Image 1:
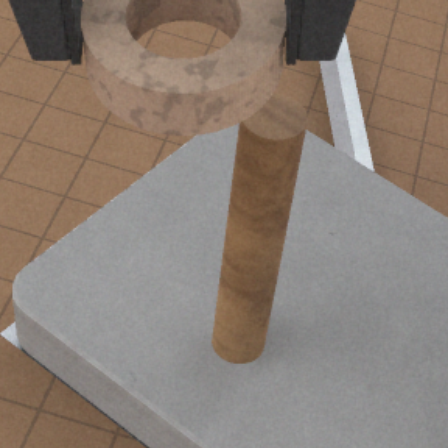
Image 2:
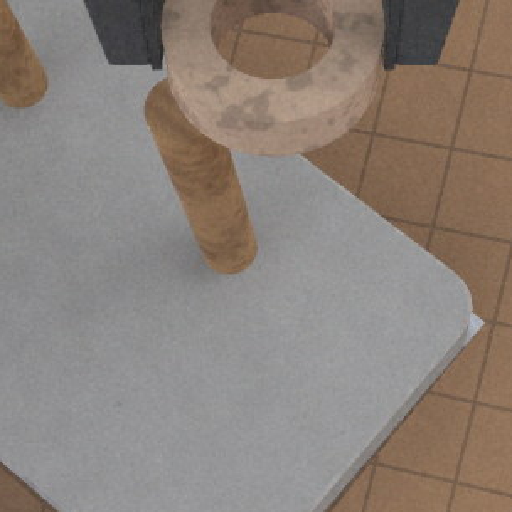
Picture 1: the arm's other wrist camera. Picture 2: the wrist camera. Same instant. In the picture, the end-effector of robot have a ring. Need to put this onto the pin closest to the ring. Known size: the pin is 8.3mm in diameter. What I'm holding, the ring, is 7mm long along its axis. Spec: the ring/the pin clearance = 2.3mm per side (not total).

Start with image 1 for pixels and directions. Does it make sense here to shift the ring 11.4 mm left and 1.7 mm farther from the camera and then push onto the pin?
Not yet. That move goes the wrong way. Swing the ring's tail end 4° right and 6° farther from the camera, pivoting on its leading end. Move the ring 11.4 mm right and 1.7 mm farther from the camera. Then guide it straight on.
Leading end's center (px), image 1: (184, 61)
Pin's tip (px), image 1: (274, 115)
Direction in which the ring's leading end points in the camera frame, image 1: [0.00, 0.45, 0.89]
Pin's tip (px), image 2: (180, 108)
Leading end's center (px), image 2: (274, 64)
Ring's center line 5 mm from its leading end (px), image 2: (273, 35)
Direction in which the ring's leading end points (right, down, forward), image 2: [0.00, 0.29, 0.96]
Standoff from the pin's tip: 7.9 mm
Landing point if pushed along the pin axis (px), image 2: (280, 99)
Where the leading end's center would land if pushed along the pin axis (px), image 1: (180, 114)
